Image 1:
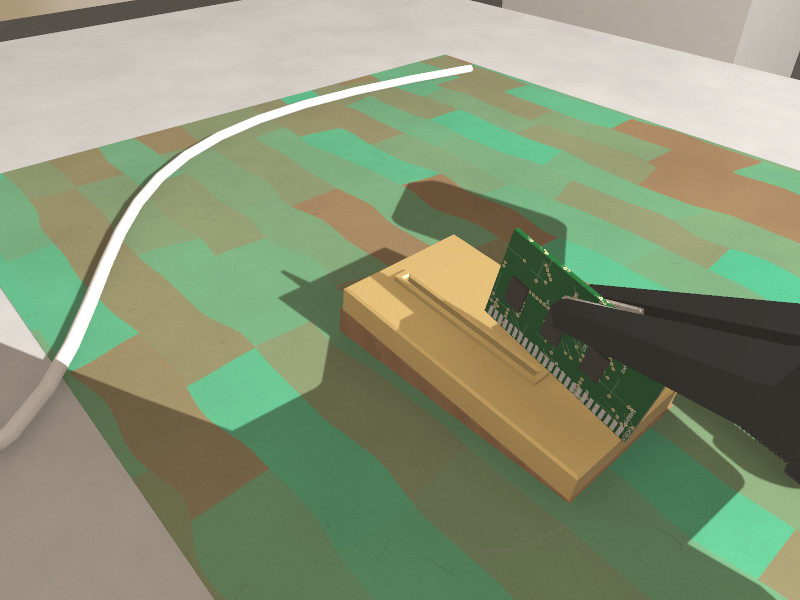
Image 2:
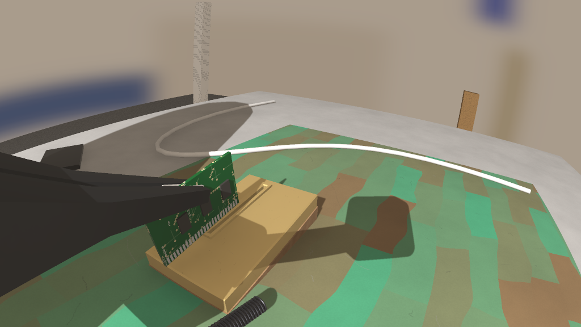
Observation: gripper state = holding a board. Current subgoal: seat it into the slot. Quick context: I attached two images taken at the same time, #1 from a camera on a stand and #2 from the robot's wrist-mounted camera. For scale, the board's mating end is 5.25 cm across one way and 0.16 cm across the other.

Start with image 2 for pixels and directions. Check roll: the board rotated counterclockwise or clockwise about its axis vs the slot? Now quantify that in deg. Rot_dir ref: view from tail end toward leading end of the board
clockwise, 4°
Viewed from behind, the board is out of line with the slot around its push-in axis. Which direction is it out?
Clockwise
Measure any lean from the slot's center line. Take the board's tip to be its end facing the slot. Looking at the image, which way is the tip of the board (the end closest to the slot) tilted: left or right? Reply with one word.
right
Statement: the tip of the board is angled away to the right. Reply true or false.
true
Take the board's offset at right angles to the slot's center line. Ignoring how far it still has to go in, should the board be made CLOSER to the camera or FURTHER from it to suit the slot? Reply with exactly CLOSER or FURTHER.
FURTHER
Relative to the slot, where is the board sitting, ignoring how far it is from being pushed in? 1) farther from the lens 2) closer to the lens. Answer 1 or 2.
2
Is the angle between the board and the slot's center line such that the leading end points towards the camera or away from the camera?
away
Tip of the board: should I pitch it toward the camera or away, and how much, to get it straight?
Toward, 5°
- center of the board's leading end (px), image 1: [550, 371]
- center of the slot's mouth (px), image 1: [466, 320]
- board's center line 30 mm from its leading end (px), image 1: [590, 294]
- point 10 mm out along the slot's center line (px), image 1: [472, 295]
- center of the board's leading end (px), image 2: [204, 232]
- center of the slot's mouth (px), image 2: [239, 206]
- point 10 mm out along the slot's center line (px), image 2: [238, 191]
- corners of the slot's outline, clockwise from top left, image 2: [207, 231], [263, 184], [265, 185], [210, 232]
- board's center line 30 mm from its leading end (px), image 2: [189, 182]
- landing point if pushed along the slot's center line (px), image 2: [205, 236]
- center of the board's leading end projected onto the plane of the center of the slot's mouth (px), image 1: [548, 378]
